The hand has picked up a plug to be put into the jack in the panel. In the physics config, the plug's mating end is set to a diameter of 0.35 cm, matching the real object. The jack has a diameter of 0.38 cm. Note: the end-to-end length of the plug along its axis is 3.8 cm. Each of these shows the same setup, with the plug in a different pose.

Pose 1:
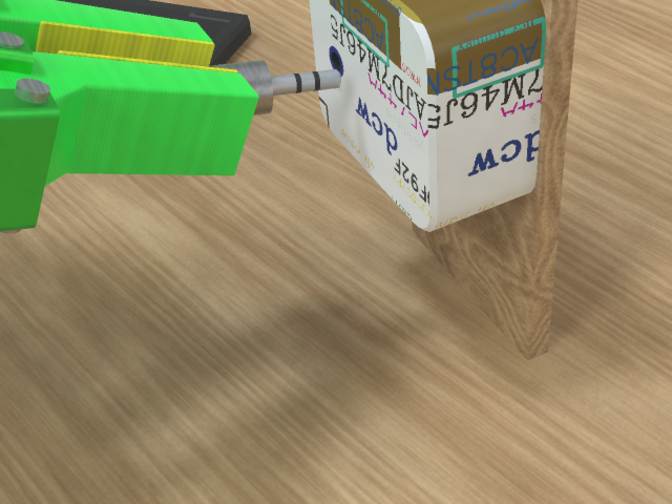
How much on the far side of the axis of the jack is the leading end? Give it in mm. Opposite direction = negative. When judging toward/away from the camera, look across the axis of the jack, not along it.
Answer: -5.8
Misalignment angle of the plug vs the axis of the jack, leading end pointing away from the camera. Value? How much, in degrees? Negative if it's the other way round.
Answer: -2
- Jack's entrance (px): [336, 61]
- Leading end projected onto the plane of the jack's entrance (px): [351, 74]

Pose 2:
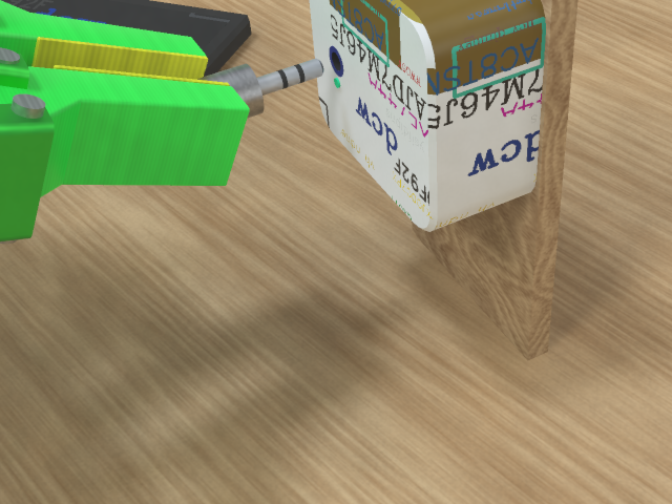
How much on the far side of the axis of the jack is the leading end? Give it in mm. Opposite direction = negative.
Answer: 0.0
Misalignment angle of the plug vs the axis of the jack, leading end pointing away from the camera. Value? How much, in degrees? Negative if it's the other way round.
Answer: 0
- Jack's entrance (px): [336, 61]
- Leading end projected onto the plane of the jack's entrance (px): [336, 61]

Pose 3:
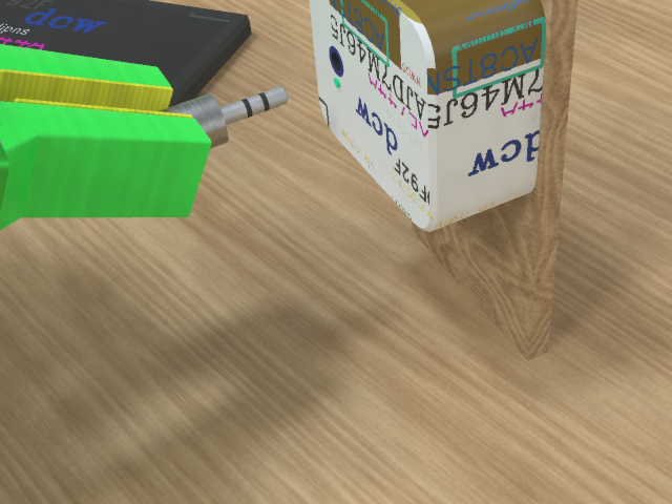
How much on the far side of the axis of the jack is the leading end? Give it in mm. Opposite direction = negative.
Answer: +2.2
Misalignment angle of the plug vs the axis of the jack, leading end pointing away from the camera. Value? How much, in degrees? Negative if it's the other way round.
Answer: 0
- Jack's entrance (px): [336, 61]
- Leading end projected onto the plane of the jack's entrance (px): [337, 77]

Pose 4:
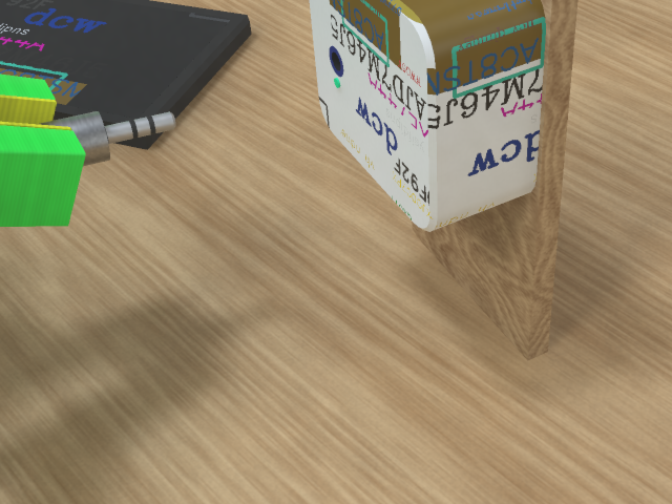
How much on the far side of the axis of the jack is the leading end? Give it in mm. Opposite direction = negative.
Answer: +15.7
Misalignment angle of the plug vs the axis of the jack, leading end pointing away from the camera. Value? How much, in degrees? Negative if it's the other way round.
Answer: -1
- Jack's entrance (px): [336, 61]
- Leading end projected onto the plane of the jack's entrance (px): [312, 74]

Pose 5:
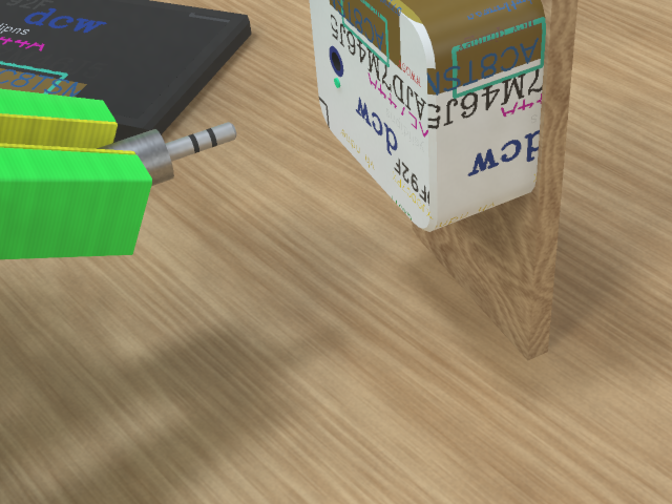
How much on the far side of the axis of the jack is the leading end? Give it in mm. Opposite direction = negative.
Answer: +3.1
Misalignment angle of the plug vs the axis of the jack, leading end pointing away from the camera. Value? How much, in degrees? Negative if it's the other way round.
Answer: 0
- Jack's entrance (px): [336, 61]
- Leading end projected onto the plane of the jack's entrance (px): [341, 93]

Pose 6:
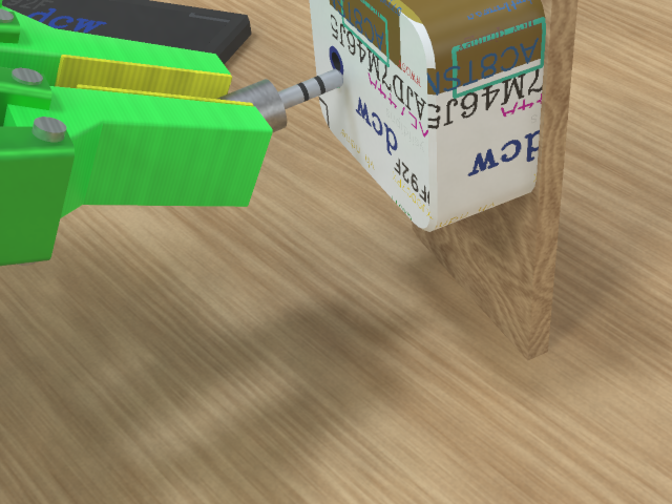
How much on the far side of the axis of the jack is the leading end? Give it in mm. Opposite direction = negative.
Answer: -2.2
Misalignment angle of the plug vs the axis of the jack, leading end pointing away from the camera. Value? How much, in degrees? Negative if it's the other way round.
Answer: +1
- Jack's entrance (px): [336, 61]
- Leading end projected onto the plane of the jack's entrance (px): [345, 75]

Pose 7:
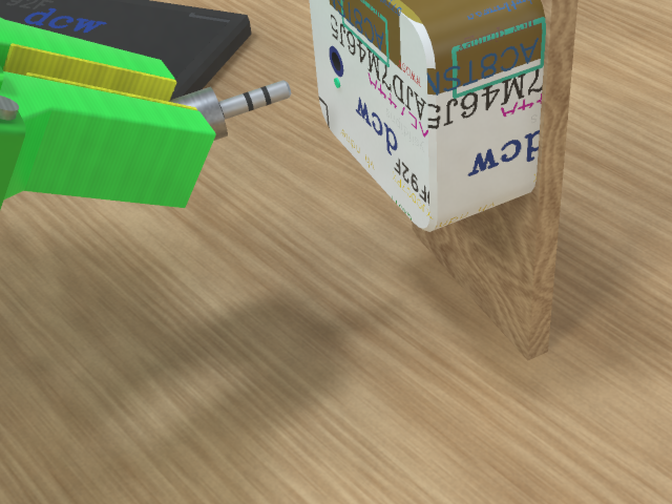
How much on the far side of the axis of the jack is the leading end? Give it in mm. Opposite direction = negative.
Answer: +1.3
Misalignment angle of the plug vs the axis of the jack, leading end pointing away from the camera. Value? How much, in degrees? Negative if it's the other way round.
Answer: -7
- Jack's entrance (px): [336, 61]
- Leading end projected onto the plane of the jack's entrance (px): [337, 72]

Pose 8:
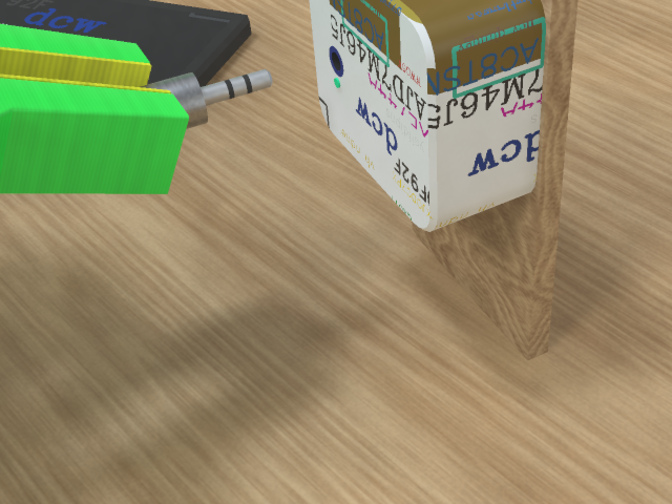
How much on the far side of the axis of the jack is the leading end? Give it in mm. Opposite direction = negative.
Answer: +0.9
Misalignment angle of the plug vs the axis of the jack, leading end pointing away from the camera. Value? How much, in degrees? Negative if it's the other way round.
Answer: -3
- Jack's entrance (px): [336, 61]
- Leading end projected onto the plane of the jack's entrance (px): [333, 56]
